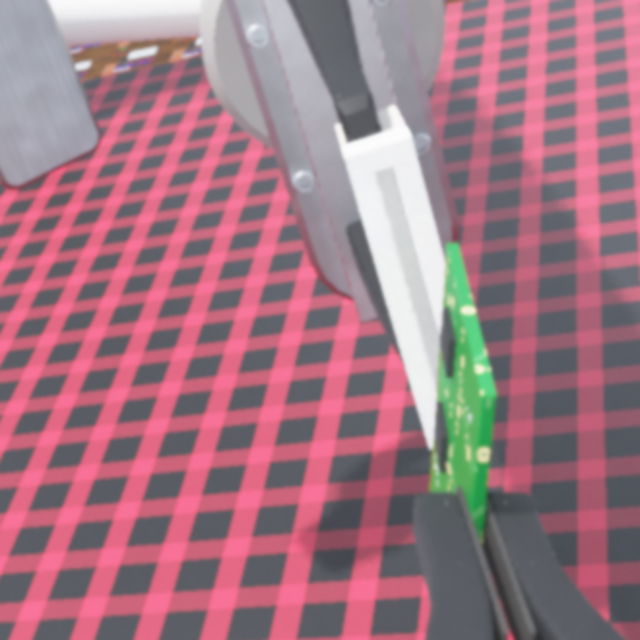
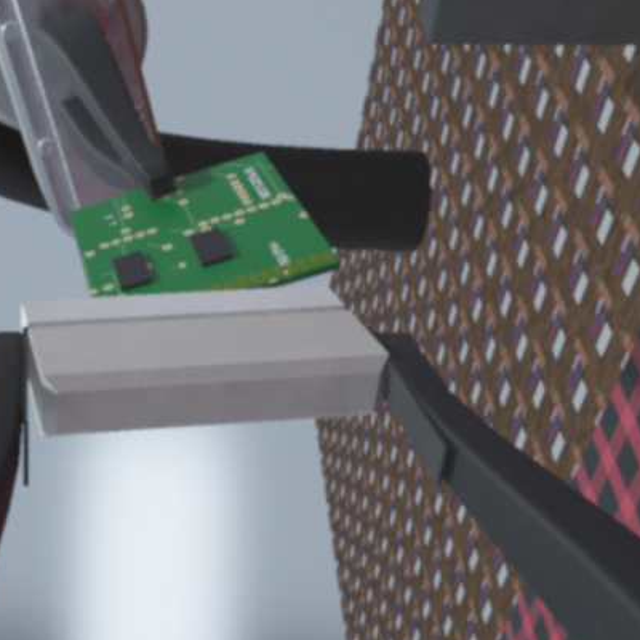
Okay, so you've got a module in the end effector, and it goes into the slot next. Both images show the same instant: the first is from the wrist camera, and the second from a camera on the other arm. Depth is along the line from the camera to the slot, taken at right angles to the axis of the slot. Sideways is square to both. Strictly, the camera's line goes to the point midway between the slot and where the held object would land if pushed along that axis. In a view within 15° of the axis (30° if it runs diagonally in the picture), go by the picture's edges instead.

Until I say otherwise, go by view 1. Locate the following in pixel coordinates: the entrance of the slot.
[421, 301]
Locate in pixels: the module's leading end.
[442, 372]
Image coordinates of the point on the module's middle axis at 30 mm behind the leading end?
[462, 477]
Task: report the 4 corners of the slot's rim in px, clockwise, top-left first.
[375, 173], [393, 167], [462, 419], [446, 423]
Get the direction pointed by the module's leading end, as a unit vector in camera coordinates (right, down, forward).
[0.05, -0.51, 0.86]
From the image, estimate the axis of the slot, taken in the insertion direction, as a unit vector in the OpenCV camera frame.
[0.00, -0.45, 0.89]
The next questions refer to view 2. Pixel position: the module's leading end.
[219, 301]
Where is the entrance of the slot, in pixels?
[174, 321]
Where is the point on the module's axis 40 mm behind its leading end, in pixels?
[171, 197]
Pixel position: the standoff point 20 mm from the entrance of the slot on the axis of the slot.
[145, 268]
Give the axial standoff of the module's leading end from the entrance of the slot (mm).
6.3 mm
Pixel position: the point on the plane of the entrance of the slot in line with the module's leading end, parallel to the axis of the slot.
[231, 318]
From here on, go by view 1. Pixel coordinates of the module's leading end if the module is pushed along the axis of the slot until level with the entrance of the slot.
[437, 356]
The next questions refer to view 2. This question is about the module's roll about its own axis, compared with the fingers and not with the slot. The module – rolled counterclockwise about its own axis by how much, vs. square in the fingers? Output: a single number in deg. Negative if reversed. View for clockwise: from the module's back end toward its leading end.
0
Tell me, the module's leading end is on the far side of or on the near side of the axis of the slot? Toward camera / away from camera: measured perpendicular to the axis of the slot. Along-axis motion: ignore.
Far side
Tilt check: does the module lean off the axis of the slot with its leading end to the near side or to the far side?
Far side
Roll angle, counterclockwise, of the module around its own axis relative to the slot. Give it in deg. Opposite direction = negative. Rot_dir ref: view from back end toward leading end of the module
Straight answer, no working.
-17
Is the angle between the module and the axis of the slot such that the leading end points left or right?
Left
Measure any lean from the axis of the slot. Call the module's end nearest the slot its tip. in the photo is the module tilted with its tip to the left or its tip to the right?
left
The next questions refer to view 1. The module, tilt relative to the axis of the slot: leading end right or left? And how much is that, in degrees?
Right, 4°
